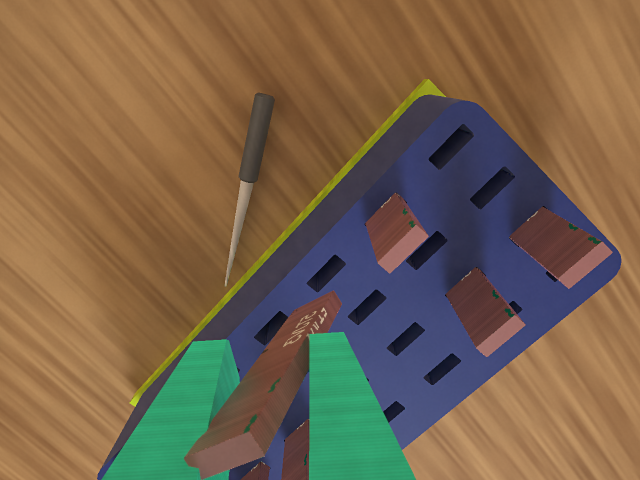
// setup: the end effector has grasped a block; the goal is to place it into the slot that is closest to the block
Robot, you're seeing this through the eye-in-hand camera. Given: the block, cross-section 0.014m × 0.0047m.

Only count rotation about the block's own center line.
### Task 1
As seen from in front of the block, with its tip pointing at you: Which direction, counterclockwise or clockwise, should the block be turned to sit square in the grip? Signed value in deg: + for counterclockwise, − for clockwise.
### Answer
+28

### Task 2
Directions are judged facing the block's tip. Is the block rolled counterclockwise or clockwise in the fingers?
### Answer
clockwise
